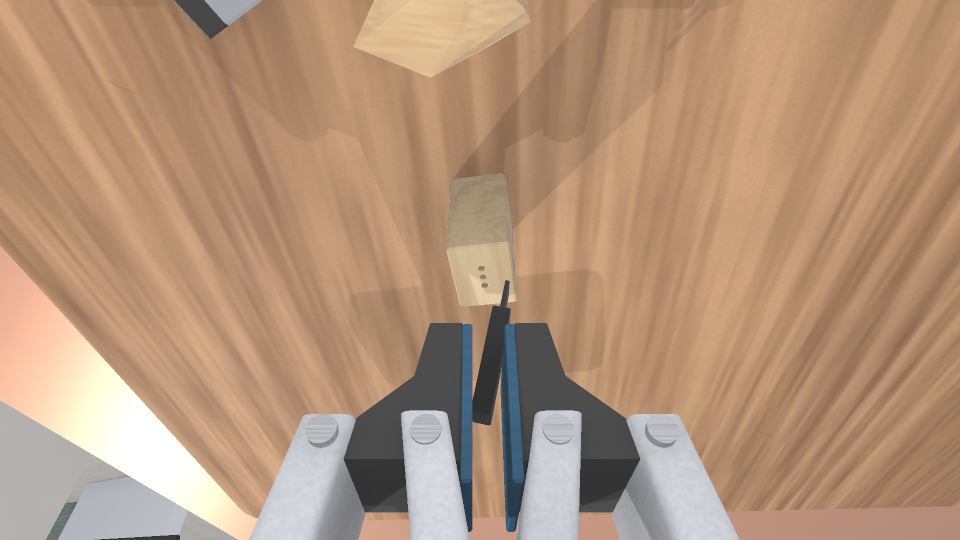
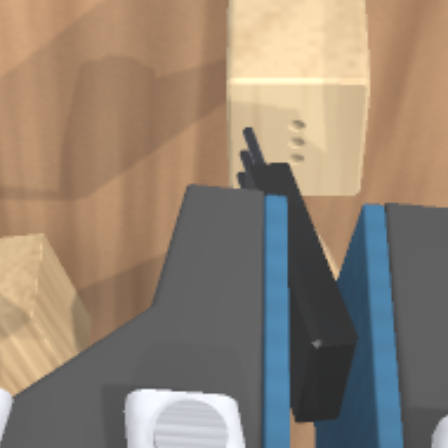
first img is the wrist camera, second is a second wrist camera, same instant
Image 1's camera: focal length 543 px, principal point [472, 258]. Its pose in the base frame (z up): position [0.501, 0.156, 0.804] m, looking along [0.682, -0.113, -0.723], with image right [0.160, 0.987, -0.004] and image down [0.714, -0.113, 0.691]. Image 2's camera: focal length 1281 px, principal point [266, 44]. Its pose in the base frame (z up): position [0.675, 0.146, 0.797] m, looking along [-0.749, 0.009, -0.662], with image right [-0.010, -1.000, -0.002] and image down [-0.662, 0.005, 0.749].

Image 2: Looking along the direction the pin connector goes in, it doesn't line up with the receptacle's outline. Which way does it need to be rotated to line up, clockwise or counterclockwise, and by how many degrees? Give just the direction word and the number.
counterclockwise 8
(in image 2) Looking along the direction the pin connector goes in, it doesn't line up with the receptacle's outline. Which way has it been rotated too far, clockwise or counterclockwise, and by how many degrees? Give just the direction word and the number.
clockwise 8
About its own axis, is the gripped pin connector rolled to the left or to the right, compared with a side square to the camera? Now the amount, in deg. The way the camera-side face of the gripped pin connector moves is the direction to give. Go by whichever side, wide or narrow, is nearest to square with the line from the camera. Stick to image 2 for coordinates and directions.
Right, 22 deg
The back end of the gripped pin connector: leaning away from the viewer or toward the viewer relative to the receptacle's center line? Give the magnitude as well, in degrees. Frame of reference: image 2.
Toward, 14 deg
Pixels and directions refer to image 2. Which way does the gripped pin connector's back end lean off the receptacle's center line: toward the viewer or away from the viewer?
Toward
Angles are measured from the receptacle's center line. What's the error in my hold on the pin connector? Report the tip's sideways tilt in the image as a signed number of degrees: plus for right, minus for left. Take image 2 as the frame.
-14°
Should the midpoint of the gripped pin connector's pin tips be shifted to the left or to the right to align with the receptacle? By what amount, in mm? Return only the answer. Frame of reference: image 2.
Right, 4.7 mm
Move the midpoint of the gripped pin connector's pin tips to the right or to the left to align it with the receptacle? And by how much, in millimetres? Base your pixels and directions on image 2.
Right, 4.7 mm
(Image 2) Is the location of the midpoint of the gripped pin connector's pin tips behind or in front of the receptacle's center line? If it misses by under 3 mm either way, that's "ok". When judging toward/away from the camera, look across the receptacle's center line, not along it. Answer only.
ok
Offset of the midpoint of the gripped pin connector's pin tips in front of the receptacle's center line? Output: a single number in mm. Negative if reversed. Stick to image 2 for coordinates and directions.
1.4
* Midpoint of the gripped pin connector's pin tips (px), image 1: [507, 287]
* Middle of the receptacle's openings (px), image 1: [483, 277]
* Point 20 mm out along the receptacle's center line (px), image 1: [484, 356]
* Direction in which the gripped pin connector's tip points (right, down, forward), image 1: [0.21, -0.84, 0.50]
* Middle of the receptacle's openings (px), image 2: [296, 143]
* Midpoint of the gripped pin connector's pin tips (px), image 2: [244, 153]
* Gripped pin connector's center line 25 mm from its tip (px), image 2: [319, 362]
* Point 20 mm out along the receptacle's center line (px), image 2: [299, 339]
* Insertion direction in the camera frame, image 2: [0.00, -0.75, 0.66]
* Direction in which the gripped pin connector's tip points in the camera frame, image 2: [-0.24, -0.55, 0.80]
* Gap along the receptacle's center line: 2.2 mm
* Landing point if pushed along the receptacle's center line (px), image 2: [245, 134]
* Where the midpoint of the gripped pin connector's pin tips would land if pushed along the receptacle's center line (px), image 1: [506, 279]
